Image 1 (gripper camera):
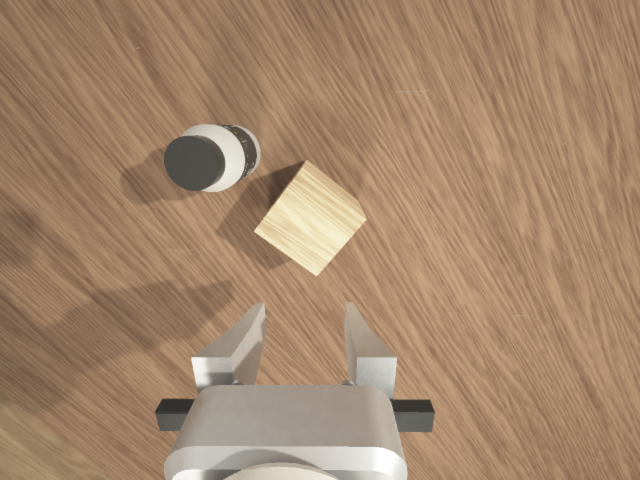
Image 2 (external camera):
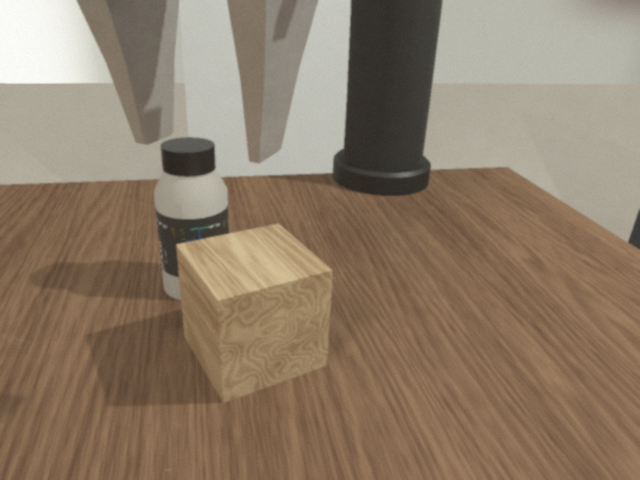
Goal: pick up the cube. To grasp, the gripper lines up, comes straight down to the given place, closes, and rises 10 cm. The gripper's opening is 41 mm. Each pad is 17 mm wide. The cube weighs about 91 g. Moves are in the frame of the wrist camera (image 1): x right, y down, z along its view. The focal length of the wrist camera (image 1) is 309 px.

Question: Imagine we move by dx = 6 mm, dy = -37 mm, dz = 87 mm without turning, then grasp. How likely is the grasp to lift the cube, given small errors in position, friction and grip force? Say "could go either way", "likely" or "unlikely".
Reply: unlikely

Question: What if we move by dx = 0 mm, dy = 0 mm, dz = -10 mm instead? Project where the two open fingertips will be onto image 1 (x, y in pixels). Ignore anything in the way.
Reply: (261, 321) and (346, 320)

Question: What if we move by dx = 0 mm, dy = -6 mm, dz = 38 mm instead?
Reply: (275, 292) and (340, 292)
